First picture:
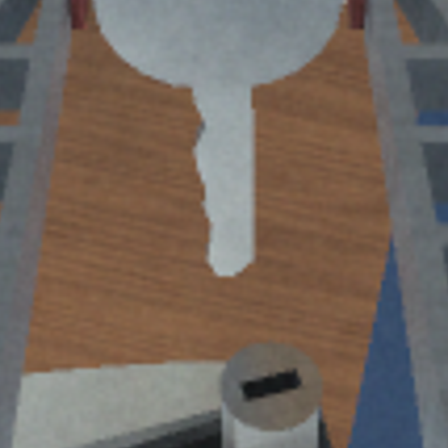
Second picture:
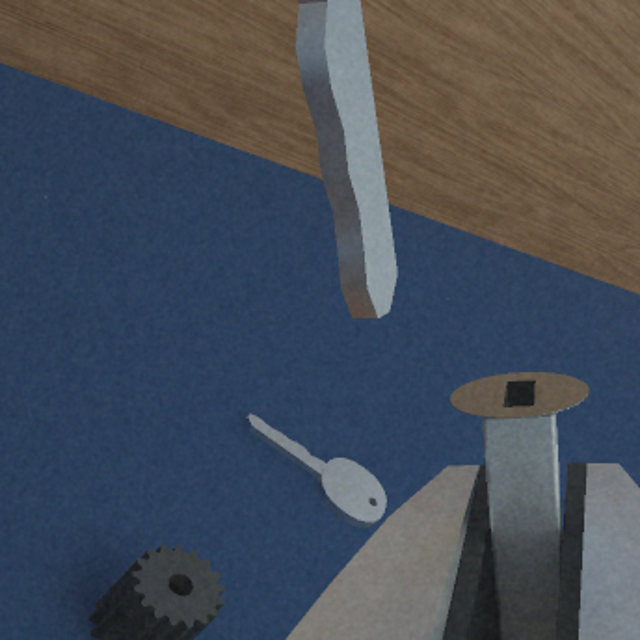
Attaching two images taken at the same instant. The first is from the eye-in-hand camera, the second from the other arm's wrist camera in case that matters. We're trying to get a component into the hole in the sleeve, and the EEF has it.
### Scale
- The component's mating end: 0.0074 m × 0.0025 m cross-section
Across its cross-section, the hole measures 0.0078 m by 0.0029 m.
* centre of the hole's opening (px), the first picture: (271, 385)
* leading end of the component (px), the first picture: (225, 268)
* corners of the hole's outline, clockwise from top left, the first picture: (239, 383), (296, 369), (303, 387), (245, 402)
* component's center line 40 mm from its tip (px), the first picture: (219, 27)
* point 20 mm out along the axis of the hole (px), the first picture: (274, 282)
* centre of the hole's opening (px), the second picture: (520, 393)
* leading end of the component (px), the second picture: (371, 315)
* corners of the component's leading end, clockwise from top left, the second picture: (352, 318), (364, 312), (389, 311), (378, 318)
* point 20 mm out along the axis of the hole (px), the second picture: (506, 183)
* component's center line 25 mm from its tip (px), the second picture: (327, 18)
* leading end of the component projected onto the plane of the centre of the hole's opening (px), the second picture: (381, 408)
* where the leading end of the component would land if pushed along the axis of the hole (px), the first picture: (225, 312)
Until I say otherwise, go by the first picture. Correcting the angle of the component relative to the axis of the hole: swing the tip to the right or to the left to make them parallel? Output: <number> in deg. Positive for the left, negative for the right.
1
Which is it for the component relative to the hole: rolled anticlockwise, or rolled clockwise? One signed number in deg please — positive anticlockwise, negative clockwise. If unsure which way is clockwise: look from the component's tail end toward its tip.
-16
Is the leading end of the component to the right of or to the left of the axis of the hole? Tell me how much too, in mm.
left, 6.2 mm
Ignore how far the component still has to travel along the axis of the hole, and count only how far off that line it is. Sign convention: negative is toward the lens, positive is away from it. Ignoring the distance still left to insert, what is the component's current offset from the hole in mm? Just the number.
11.4
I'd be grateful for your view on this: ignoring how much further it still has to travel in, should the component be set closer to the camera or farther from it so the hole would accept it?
closer
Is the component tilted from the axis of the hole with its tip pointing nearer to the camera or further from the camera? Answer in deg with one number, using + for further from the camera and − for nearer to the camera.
-2
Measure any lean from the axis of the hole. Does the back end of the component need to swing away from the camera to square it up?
No
